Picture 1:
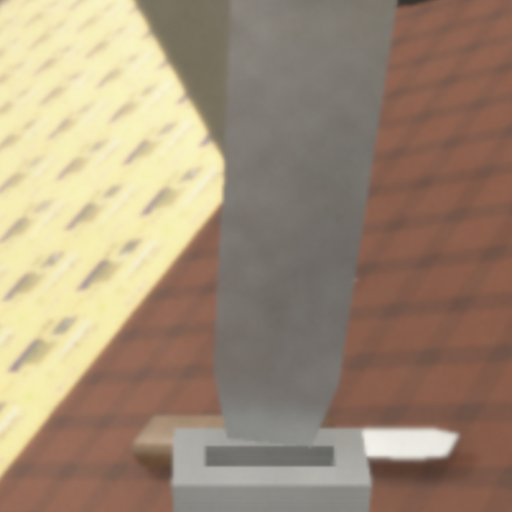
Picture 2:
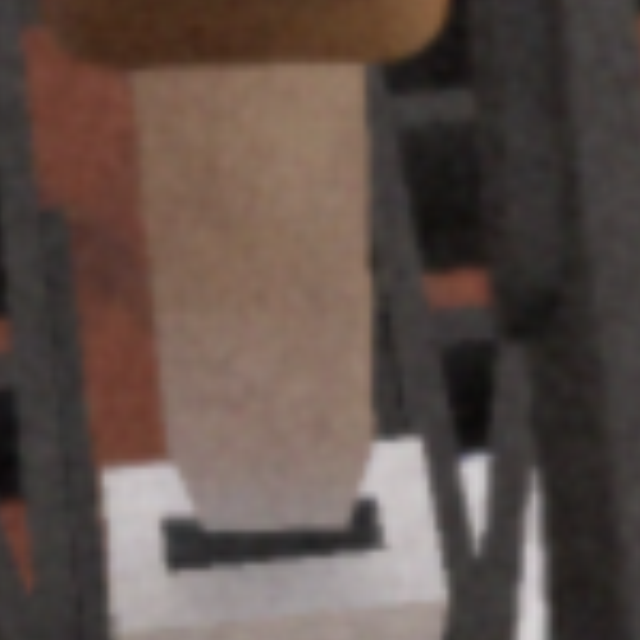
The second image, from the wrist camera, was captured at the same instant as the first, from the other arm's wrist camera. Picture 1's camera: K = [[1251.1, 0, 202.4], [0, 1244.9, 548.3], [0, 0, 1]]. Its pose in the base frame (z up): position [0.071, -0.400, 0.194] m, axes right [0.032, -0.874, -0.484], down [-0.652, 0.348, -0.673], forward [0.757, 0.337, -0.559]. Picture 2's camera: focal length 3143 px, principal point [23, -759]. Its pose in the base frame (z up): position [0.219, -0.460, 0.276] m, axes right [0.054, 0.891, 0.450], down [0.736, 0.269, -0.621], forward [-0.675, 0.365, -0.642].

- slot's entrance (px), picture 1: [269, 456]
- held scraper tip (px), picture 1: [269, 439]
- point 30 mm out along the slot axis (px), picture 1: [284, 121]
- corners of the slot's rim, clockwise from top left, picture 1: [204, 446], [334, 446], [336, 465], [204, 465]
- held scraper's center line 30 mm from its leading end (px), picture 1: [300, 131]
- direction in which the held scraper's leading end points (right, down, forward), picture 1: [-0.03, 0.64, 0.77]
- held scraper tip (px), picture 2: [274, 522]
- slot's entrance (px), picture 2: [272, 533]
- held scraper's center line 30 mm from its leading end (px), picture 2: [254, 171]
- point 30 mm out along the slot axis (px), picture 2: [285, 282]
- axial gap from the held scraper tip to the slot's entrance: 2 mm
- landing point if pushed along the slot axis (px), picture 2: [274, 534]
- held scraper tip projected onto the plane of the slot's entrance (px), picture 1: [269, 455]
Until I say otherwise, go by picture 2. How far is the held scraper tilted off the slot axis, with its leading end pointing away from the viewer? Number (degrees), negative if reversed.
-9
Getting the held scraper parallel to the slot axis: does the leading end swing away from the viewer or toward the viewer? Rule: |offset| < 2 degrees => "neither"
away
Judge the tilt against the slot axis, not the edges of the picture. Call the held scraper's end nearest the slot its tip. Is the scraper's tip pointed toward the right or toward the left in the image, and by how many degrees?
Toward the right, 3°
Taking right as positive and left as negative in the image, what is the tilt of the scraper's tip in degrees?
3°
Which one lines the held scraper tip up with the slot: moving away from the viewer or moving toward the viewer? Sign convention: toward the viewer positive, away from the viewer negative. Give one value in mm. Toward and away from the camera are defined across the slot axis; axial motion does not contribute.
0
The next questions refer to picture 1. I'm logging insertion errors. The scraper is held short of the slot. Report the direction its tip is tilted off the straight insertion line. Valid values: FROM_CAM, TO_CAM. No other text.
FROM_CAM
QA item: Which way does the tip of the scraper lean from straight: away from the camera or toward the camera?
The tip leans 9° away from the camera.
